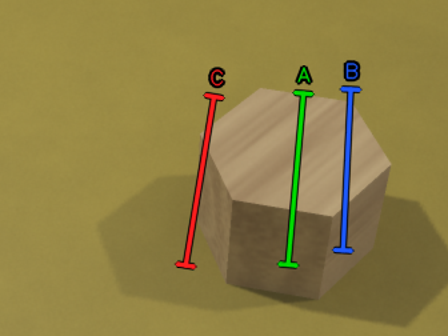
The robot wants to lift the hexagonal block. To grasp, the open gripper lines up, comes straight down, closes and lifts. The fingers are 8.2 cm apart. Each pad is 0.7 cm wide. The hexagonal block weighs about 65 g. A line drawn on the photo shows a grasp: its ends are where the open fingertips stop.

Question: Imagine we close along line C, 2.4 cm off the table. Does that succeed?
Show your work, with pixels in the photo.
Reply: Open fingertips: [185, 265] and [214, 96]
Way in: clear.
The fingers overlap it by 1.7 cm from their tips.
They only catch its edge, so the first finger pushes it aside.
Answer: No.
